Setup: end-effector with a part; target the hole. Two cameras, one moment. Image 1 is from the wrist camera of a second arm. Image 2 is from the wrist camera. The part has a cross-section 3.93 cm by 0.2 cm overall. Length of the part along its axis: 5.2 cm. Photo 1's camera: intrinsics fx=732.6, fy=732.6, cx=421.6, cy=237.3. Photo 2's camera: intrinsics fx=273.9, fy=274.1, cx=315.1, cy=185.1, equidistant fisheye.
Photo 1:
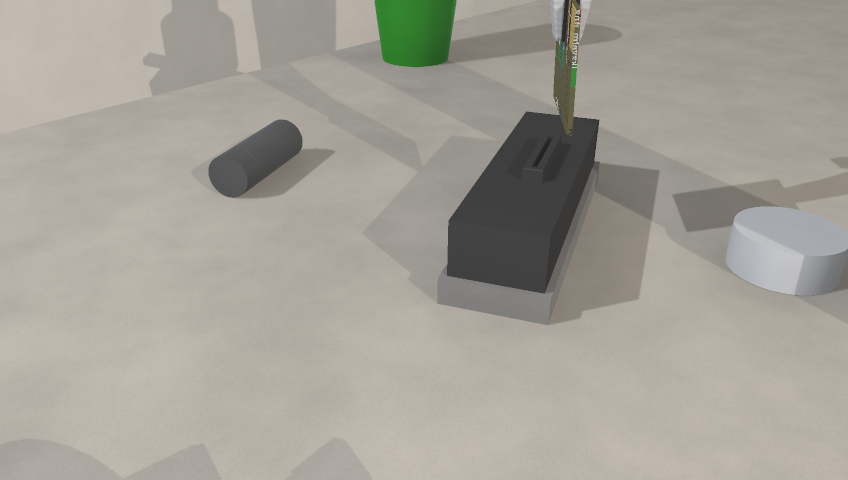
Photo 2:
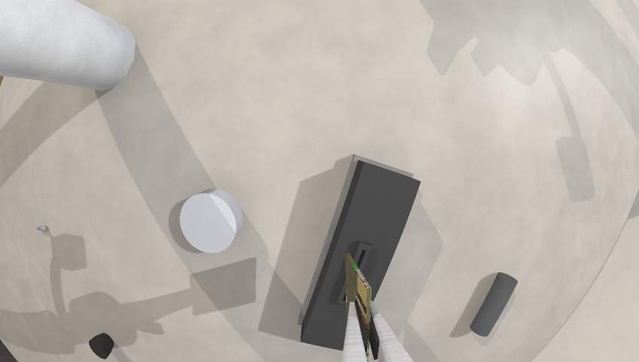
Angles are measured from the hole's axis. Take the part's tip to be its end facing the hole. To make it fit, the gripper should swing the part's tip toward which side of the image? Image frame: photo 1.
Left

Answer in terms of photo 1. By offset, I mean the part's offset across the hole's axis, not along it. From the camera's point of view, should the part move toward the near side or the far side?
Toward the far side.

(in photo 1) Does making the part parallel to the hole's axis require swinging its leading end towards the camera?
Yes

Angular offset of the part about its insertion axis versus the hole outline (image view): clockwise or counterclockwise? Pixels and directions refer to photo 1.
counterclockwise

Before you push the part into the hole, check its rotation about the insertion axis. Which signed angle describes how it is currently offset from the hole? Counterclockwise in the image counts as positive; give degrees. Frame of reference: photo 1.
+19°

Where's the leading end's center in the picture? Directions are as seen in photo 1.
(562, 115)

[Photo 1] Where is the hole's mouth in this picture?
(543, 150)

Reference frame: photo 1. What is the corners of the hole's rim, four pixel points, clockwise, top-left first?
(548, 136), (553, 136), (537, 166), (531, 166)

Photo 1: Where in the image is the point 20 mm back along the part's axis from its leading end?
(564, 71)

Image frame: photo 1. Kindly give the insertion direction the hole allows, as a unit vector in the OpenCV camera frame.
[-0.01, 0.88, 0.47]

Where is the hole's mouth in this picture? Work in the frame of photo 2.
(353, 276)

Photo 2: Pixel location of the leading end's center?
(347, 284)

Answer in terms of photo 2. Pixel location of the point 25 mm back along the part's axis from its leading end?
(355, 303)

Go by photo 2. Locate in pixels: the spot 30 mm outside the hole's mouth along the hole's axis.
(360, 301)

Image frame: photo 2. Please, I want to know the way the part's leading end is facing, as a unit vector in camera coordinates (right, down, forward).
[-0.05, -0.03, 1.00]

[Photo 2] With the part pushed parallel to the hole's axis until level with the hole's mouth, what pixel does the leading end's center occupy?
(344, 270)

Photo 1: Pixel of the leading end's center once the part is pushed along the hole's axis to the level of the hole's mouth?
(558, 154)

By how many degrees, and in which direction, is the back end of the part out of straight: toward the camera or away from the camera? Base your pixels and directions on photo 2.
7°, toward the camera

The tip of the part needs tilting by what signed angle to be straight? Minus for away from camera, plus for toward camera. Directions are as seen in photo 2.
+7°
